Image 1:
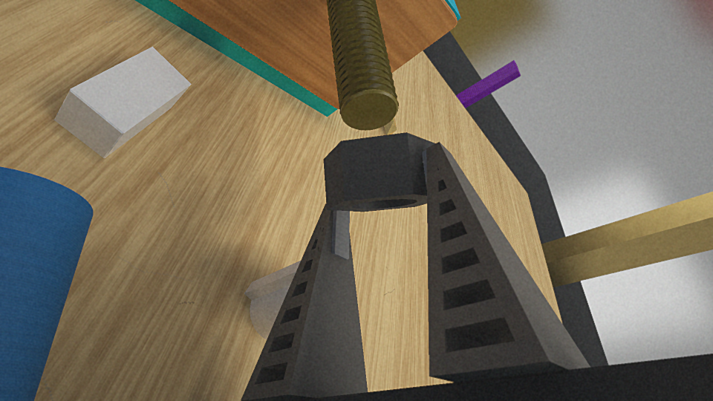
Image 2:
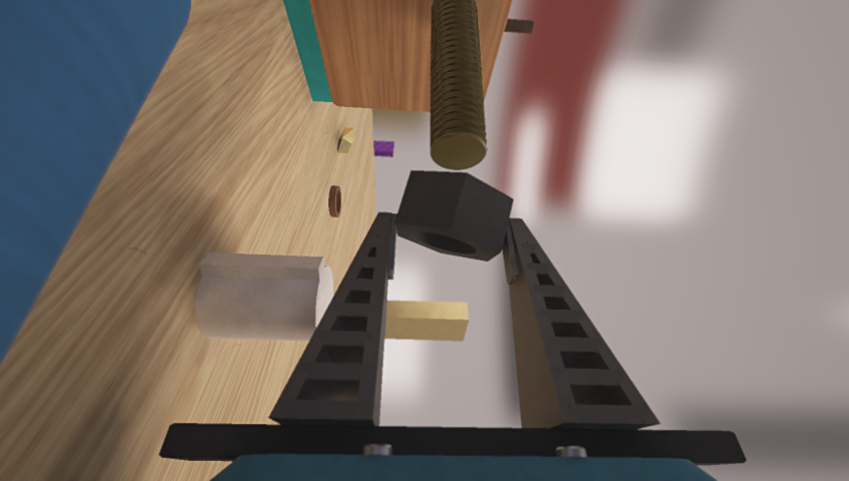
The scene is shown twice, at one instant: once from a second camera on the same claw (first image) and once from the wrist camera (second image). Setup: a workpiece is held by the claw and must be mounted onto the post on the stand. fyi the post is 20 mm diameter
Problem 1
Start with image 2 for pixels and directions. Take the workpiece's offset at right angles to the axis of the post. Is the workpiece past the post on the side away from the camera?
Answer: Yes
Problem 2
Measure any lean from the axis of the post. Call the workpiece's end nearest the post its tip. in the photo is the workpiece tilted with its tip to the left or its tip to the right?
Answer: right
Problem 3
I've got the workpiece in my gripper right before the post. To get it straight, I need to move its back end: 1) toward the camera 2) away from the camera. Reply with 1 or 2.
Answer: 1
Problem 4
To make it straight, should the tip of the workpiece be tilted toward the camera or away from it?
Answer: The tip should be tilted 11° away from the camera.
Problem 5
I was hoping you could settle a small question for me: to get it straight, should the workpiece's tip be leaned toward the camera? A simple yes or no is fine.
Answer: No
